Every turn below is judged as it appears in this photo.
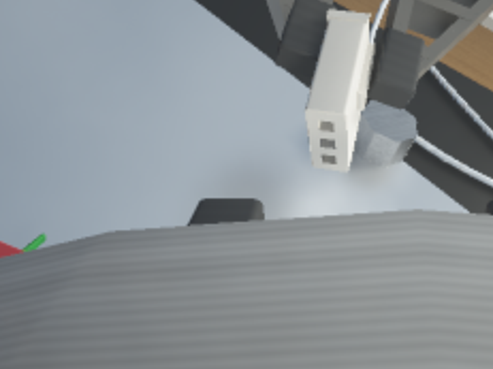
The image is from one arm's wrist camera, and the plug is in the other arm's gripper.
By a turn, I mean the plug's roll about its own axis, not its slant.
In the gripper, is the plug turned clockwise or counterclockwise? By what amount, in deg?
counterclockwise, 19°
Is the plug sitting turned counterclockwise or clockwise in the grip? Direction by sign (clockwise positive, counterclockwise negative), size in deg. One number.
-19
